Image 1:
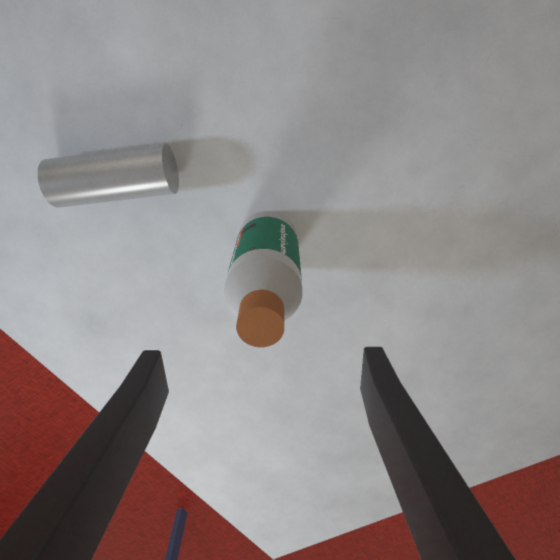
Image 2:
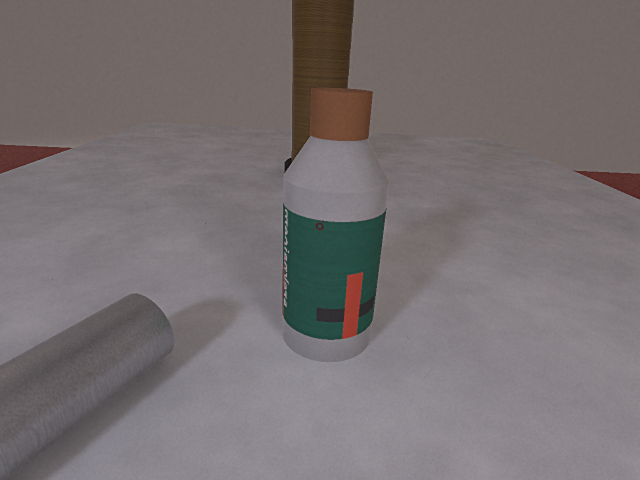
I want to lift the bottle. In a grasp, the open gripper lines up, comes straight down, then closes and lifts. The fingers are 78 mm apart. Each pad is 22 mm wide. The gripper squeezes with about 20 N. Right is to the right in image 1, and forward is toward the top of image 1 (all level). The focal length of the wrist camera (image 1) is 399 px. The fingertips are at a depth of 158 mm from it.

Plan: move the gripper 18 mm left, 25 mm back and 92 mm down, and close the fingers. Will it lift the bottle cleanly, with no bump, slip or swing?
Yes.
